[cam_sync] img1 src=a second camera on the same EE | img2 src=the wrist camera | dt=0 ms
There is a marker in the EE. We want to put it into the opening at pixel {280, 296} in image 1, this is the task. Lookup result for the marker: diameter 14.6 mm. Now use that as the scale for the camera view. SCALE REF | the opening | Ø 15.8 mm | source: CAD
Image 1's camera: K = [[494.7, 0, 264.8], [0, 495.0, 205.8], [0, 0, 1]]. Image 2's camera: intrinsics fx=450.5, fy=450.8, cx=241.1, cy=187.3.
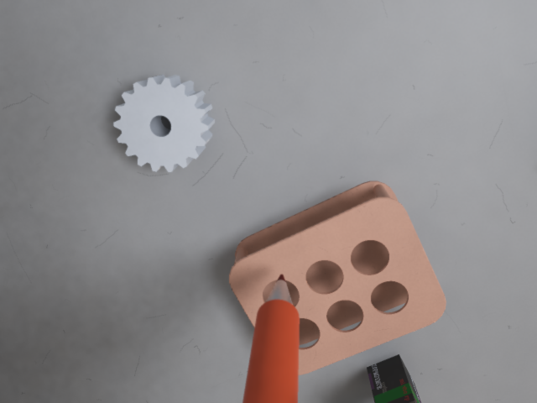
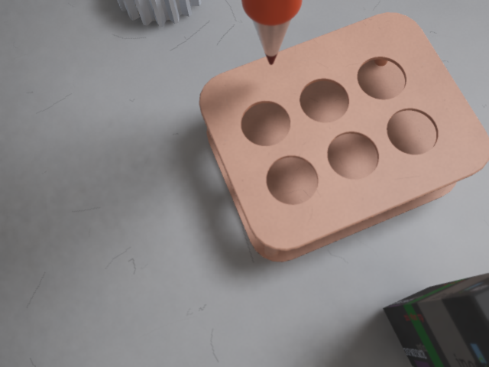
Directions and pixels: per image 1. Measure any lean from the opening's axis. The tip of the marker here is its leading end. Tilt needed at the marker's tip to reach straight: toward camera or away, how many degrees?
Away, 3°

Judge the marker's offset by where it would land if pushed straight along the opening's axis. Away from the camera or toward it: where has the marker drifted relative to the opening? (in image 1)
Toward it

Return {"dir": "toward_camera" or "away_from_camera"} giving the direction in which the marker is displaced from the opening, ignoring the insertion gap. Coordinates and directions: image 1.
{"dir": "toward_camera"}

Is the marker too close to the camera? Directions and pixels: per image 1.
Yes.
